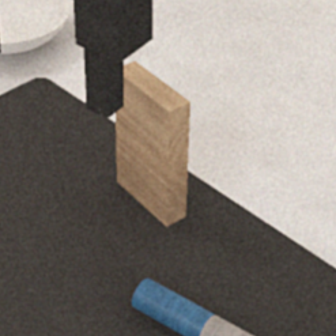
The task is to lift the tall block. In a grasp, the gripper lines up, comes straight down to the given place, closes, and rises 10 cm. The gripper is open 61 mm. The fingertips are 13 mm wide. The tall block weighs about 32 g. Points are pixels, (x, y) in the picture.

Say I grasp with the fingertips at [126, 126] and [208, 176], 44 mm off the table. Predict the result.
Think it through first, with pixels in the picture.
Way in: a finger hits the tall block at [128, 68].
Answer: A finger hits the tall block on the way in.
